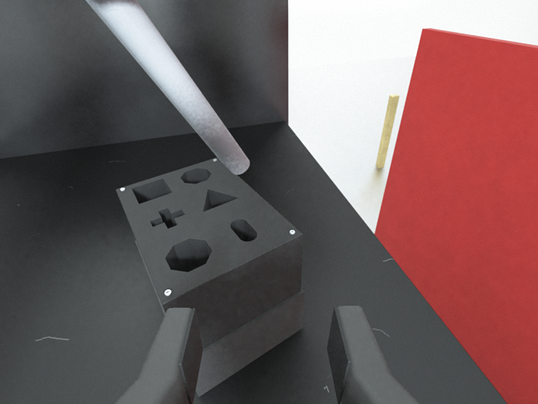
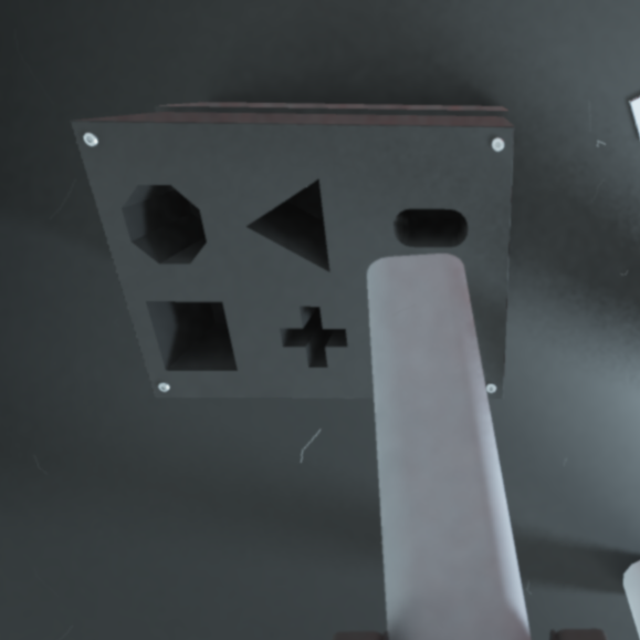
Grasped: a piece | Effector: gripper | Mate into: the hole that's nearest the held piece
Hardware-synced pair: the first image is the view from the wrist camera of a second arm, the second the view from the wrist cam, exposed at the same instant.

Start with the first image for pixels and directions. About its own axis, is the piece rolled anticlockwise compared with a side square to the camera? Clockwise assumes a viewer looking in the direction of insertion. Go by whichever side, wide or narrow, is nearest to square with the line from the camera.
Yes
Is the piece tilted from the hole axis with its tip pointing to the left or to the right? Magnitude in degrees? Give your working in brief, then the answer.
Tip at (234, 160)
50 mm back along its center line: (188, 101)
If it were straight, that would be at (223, 76)
The difference has a component of 37.0 px to the left
At about 1.97 px/mm, that's 37.0 / 1.97 = 18.8 mm
Its rear end leans asin(18.8 / 50) = 22° that way, so its tip points to the right
Answer: Right, 22°
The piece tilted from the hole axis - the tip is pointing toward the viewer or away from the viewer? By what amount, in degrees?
Away, 20°
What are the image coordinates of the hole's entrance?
(243, 229)
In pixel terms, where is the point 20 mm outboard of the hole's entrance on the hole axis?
(240, 208)
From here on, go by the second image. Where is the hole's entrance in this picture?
(430, 228)
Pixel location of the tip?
(416, 273)
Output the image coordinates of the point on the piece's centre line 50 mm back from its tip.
(434, 427)
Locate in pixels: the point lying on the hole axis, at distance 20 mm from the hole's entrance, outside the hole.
(427, 241)
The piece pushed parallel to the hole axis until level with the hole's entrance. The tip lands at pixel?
(428, 228)
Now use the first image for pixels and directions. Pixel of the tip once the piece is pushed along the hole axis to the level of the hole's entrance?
(243, 229)
